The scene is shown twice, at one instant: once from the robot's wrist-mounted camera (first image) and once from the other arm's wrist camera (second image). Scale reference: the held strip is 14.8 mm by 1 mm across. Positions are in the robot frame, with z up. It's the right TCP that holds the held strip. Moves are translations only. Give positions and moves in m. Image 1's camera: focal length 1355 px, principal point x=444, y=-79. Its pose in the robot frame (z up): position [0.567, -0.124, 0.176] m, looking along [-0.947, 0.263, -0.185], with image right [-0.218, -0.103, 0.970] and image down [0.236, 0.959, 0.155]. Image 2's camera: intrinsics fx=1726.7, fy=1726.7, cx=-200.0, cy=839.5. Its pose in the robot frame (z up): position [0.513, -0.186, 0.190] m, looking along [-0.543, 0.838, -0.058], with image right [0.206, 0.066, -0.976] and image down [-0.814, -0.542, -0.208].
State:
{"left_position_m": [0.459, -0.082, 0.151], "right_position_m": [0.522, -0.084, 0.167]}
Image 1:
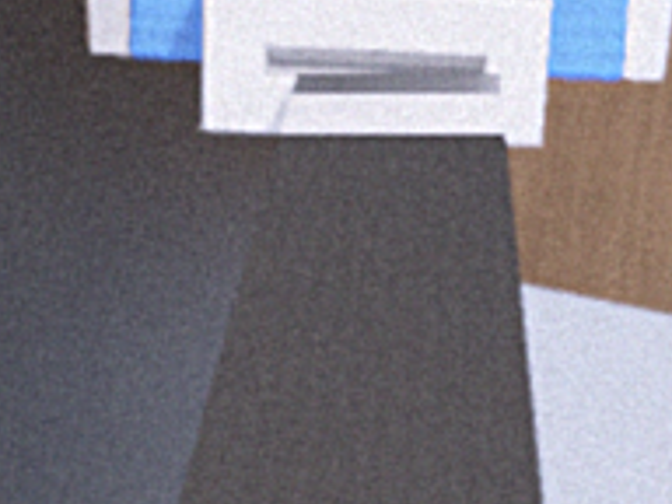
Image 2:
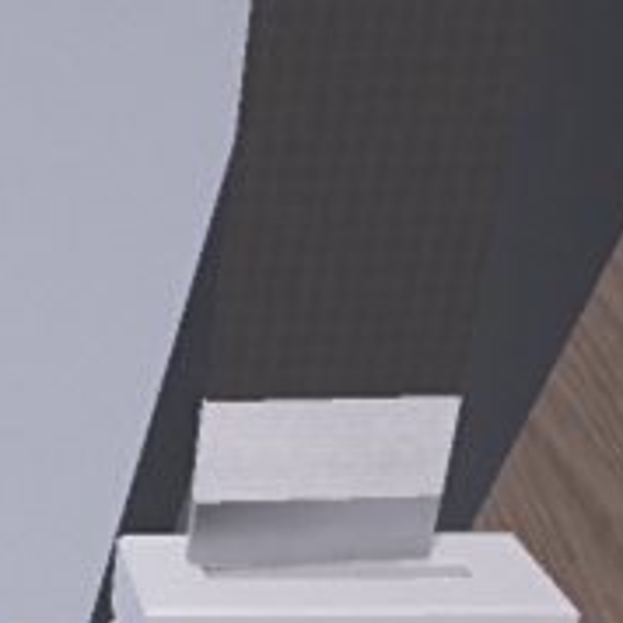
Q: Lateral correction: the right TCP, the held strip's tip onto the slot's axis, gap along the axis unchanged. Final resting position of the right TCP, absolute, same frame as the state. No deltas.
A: [0.522, -0.085, 0.165]
